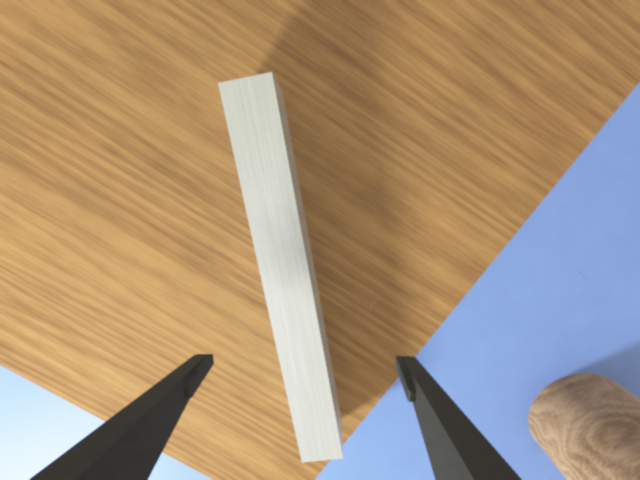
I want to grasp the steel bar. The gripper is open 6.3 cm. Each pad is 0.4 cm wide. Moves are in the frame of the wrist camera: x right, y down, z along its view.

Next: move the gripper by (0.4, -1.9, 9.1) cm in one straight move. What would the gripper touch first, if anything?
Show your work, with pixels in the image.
Path of the gripper's tip: (303, 359) to (316, 273)
Height above the table: 7.9 cm to -1.3 cm
After 8.1 cm, a finger hits the table at (369, 277).
Answer: The table

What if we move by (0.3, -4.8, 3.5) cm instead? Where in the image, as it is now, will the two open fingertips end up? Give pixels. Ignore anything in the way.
(248, 227) and (381, 225)

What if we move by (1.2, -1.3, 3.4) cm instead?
(266, 299) and (400, 300)

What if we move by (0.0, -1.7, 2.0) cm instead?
(232, 298) and (383, 299)
